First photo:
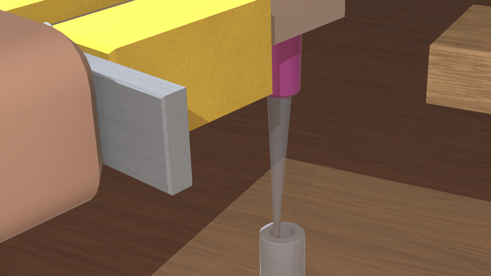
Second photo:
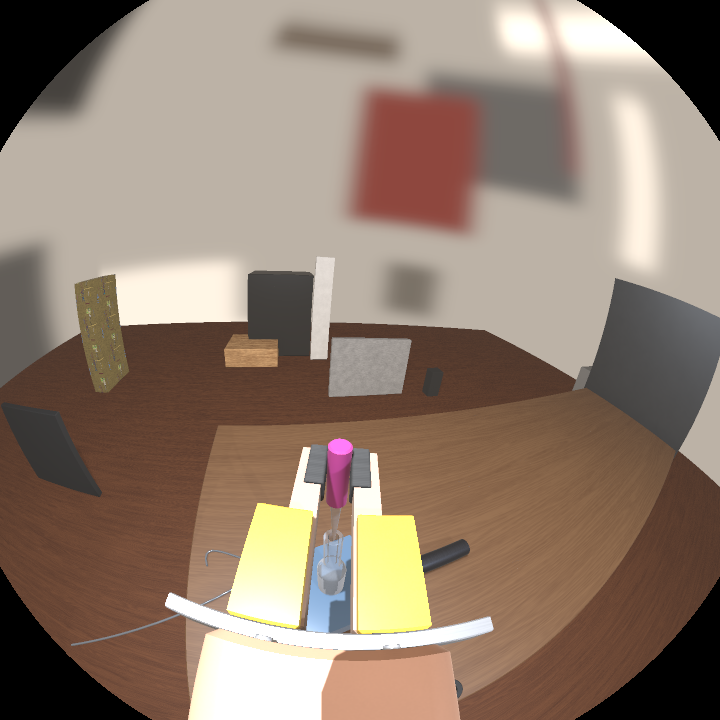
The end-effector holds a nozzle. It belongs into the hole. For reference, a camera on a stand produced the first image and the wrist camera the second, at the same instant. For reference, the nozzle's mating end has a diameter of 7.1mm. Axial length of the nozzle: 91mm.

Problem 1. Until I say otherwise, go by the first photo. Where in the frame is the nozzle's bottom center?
(276, 235)
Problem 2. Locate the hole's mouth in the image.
(282, 232)
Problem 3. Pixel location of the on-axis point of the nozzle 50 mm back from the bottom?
(279, 83)
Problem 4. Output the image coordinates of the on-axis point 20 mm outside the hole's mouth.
(281, 175)
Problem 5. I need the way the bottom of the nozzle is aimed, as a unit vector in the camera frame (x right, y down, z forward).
[-0.01, 0.92, 0.39]
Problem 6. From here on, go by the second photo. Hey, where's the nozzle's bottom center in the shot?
(333, 540)
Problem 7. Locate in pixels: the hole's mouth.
(333, 536)
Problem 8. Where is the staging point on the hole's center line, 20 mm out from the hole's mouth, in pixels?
(334, 523)
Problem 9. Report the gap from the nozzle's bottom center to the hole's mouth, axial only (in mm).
0.2 mm
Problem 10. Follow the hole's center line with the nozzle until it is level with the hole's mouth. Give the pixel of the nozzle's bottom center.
(333, 540)
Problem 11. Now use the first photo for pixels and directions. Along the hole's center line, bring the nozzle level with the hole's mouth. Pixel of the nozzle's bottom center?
(276, 236)
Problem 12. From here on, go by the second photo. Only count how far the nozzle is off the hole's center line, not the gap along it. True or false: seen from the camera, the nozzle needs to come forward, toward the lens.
False
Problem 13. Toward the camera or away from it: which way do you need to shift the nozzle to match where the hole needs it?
Away
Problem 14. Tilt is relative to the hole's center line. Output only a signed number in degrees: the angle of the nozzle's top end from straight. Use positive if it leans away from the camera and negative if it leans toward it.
2
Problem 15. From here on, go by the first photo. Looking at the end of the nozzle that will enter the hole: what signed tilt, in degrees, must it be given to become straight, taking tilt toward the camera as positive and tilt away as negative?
-2°
